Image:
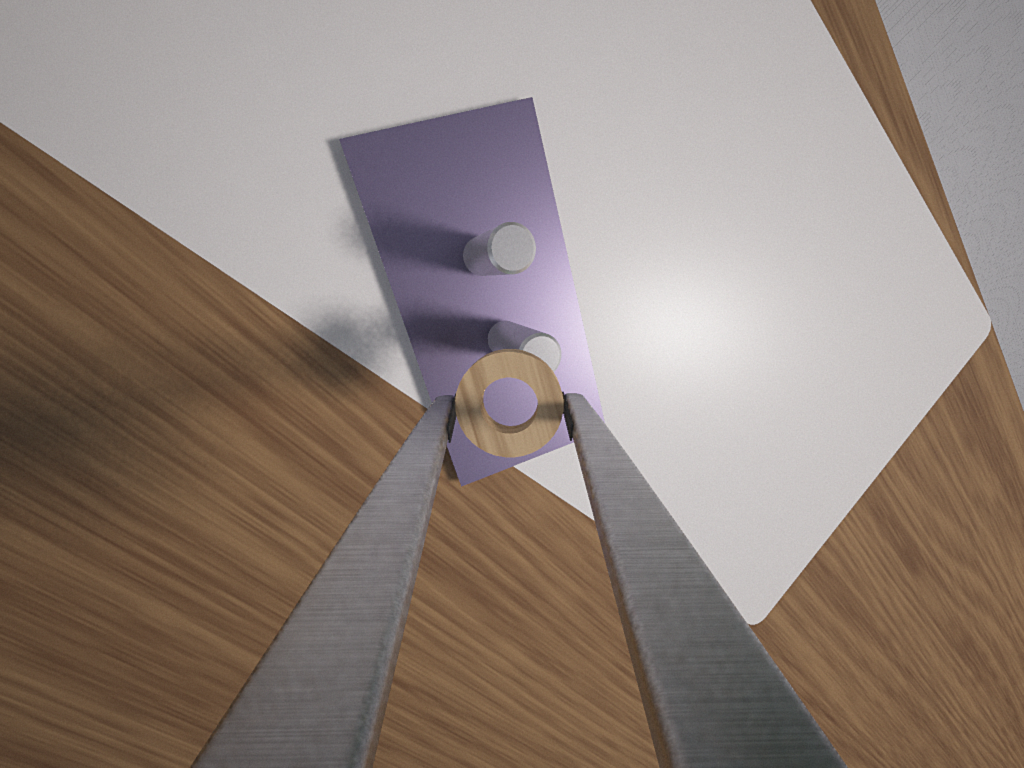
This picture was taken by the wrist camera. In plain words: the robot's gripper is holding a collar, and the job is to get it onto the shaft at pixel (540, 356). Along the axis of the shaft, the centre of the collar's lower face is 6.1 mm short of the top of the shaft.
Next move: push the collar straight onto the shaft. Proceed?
Not yet. Tilt the collar's rear end 18.6° right, pivoting on its leading end. Shift the collar 12 mm right and 12 mm up in the image. Then guide it straight on.
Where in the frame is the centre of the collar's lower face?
(510, 399)
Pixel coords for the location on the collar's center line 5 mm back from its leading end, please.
(509, 403)
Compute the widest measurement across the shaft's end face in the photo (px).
40 px
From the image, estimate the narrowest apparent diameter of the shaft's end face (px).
37 px
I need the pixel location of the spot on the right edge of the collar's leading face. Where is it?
(561, 399)
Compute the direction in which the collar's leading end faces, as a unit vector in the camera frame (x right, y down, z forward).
[0.05, -0.20, 0.98]
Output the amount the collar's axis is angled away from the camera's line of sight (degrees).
14.1°
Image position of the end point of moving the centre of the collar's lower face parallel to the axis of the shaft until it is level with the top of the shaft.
(505, 394)
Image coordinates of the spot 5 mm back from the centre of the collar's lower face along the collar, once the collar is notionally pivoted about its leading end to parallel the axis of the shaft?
(514, 403)
